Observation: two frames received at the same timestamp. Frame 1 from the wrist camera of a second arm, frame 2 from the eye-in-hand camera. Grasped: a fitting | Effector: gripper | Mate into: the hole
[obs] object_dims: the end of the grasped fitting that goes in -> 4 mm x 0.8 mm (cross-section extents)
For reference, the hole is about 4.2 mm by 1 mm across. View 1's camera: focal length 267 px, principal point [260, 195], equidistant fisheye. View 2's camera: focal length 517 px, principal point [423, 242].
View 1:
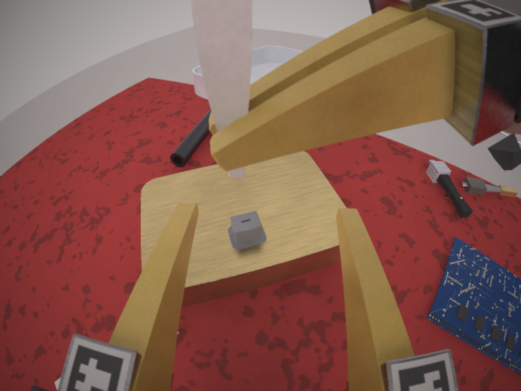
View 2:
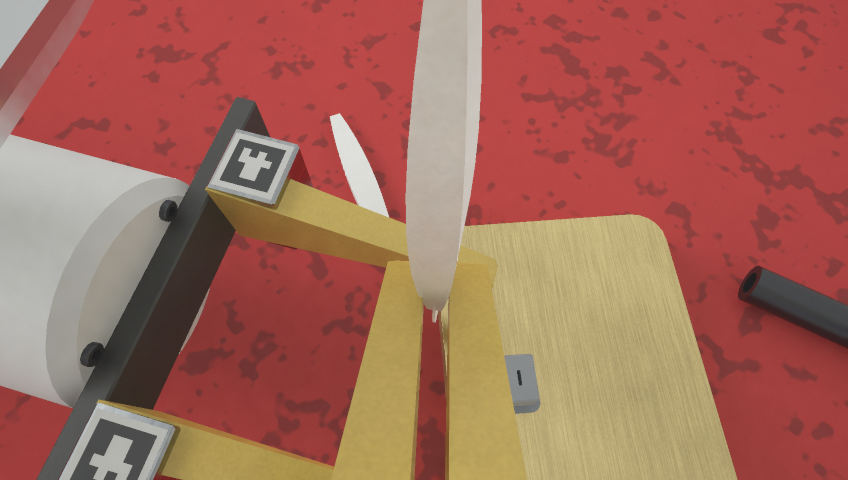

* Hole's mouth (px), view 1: [245, 220]
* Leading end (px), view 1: [236, 176]
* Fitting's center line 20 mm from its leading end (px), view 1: [230, 105]
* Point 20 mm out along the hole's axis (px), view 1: [243, 189]
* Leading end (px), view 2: [435, 312]
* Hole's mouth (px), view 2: [519, 377]
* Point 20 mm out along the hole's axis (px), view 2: [533, 363]
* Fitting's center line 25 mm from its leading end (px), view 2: [438, 264]
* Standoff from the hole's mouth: 4.83 cm
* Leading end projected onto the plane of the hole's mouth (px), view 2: [433, 362]
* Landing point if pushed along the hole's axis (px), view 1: [246, 268]
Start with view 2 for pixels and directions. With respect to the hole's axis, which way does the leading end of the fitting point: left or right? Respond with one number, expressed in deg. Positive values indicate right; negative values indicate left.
0
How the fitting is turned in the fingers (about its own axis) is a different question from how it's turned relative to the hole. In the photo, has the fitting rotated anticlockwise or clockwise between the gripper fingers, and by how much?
It has rotated 10° clockwise between the fingers.
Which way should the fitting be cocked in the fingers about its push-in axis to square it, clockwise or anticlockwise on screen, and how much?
anticlockwise, 10°
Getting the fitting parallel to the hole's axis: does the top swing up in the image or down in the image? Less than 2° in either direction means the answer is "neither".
neither
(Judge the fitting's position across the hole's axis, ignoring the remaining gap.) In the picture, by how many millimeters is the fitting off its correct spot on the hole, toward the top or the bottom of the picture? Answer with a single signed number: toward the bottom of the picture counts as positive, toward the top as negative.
-4.2 mm
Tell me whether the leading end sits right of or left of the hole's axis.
Left
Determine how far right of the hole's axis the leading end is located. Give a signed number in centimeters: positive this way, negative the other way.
-2.38
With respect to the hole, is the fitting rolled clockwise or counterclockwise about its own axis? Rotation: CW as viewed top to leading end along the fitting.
Clockwise
